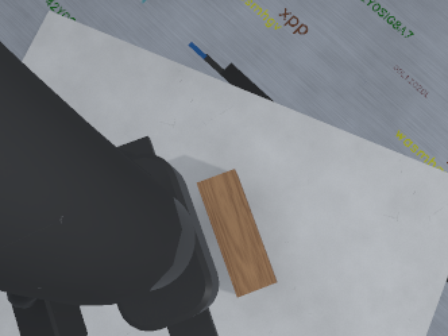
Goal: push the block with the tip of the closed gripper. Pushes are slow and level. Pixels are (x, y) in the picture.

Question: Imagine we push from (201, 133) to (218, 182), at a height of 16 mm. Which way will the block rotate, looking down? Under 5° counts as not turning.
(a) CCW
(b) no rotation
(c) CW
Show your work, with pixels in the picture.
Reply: In the picture, it goes mostly down.
The center of mass is at (237, 233).
The push's line passes through the center of mass.
Pushing down, through the center of mass, slides it with almost no turn.
Answer: b
